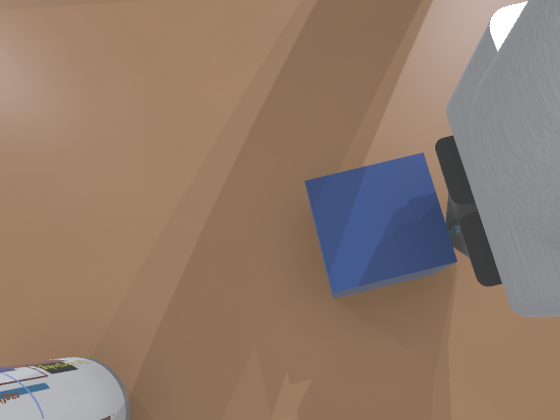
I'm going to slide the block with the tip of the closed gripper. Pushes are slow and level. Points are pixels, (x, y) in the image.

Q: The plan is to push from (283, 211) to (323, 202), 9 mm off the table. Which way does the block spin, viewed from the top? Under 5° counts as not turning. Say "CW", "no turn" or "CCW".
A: CW
